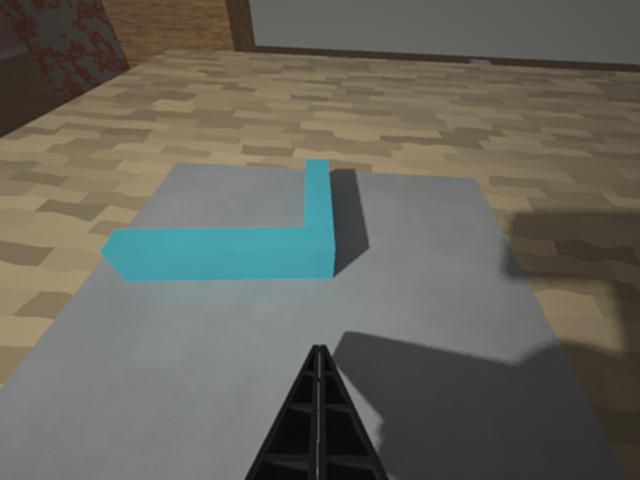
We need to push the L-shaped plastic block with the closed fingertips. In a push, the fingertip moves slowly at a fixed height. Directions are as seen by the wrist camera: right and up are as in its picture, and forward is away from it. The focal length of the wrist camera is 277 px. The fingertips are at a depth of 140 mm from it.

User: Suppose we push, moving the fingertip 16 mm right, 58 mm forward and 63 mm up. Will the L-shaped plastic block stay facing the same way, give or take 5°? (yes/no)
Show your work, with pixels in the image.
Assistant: The push goes from (319, 356) to (341, 233).
In the image, it goes mostly up.
The center of mass is at (264, 233).
The push's line passes right of the center of mass.
Pushing up, right of the center of mass, turns it counterclockwise.
Answer: no

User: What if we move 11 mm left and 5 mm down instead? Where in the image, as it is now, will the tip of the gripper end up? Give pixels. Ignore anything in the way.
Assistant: (298, 366)

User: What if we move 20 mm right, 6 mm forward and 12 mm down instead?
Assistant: (357, 373)
